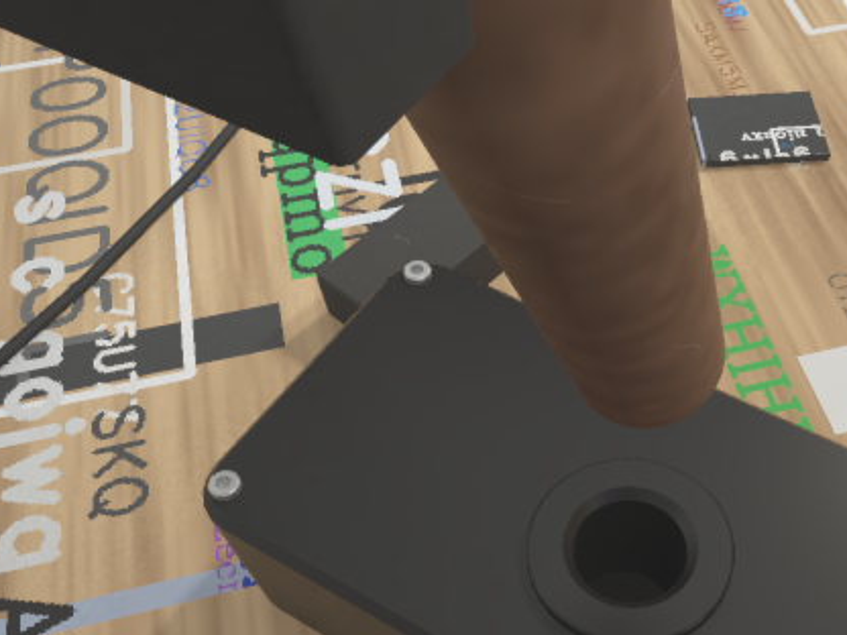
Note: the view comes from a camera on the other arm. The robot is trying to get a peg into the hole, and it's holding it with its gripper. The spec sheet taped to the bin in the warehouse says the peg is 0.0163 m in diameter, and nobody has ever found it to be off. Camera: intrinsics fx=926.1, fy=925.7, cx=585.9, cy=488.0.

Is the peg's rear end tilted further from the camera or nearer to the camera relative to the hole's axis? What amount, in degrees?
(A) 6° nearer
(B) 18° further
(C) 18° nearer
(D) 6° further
C

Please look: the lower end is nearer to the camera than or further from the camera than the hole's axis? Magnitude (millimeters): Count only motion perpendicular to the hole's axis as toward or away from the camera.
0.2 mm nearer

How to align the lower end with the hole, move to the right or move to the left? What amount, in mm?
0.2 mm right

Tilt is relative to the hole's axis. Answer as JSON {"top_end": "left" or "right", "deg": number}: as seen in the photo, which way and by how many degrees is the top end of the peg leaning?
{"top_end": "left", "deg": 10}

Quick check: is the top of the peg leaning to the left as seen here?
Yes.
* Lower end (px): [647, 354]
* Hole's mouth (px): [630, 545]
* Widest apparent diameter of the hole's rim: 115 px
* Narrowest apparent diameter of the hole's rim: 102 px
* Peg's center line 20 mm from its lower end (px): [614, 267]
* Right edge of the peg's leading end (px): [725, 356]
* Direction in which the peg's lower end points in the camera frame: [0.20, 0.23, 0.95]
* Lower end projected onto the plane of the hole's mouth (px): [629, 546]
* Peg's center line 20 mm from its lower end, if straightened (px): [661, 209]
